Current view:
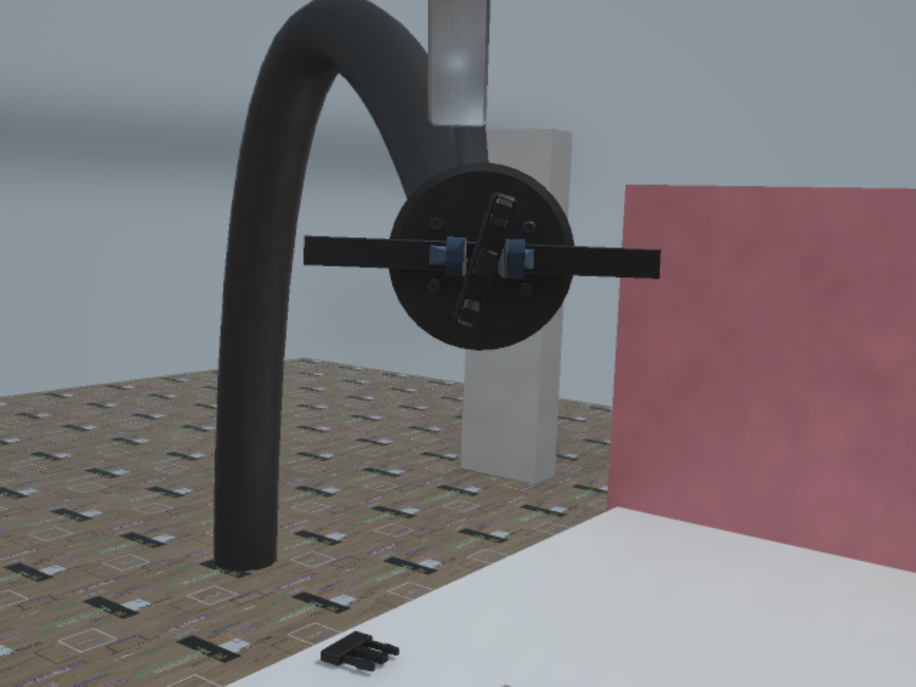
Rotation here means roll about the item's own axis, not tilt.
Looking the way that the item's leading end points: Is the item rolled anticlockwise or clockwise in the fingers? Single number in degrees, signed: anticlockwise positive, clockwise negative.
15
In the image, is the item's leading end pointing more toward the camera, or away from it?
toward
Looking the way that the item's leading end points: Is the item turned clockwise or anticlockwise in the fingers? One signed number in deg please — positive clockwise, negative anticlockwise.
-15
